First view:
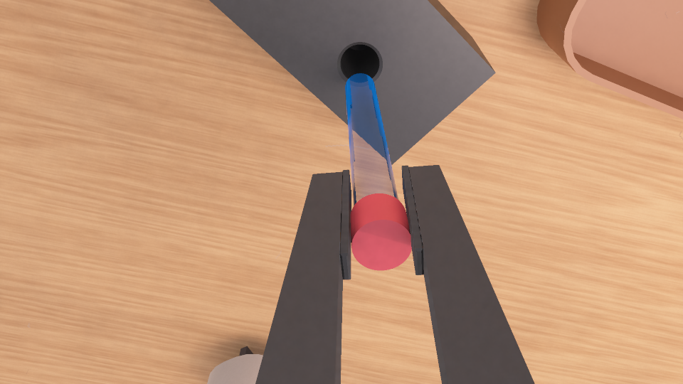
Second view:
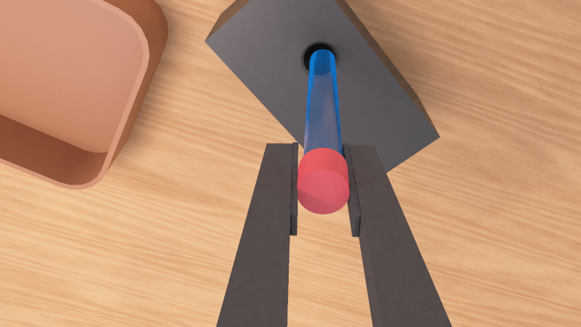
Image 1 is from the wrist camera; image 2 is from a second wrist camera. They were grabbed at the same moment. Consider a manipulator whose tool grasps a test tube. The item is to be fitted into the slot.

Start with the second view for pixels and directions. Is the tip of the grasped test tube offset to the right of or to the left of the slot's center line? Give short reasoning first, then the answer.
Leading end at (322, 61), slot at (320, 60)
Gap along the axis ≈ 11.8 mm
Pushed straight in, it lands at (321, 51)
Its miss has a component of 2.3 px to the right
Scale that way ≈ 2.58 px/mm
Offset = 2.3 / 2.58 = 0.9 mm
So: Right

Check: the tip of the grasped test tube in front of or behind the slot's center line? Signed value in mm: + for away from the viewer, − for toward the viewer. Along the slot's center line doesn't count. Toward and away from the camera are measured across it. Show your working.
The second view: leading end at (322, 61), slot at (320, 60)
The first view: leading end at (359, 86), slot at (359, 64)
Let g be the gap along the axis, d the offset away from the second view's camera, and s the offset to the right in the second view
s ≈ 0.9 mm
In the second view it looks 0.4 mm out along the axis: 0.31 g + 0.95 d - 0.01 s = 0.4
In the first view it looks 6.8 mm out along the axis: 0.29 g - 0.94 d + 0.19 s = 6.8
Solving: g = 11.8 mm, d = -3.4 mm
So: -3.4

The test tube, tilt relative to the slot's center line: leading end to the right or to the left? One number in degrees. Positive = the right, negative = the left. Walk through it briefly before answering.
Leading end at (322, 61)
50 mm back along its center line: (322, 116)
If it were straight, that would be at (329, 116)
The difference has a component of 6.4 px to the left
At about 3.55 px/mm, that's 6.4 / 3.55 = 1.8 mm
Its rear end leans asin(1.8 / 50) = 2° that way, so its leading end points to the right
So: 2

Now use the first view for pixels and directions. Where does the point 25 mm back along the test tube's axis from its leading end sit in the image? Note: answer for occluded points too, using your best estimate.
(364, 116)

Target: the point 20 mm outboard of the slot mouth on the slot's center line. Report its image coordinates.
(360, 84)

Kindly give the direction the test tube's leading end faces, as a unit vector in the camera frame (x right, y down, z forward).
[-0.03, -0.48, 0.87]

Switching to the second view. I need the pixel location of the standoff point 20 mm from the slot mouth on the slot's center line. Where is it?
(321, 77)

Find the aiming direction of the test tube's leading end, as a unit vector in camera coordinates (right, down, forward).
[0.05, -0.49, 0.87]

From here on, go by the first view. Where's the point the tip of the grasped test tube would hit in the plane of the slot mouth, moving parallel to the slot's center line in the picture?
(359, 75)
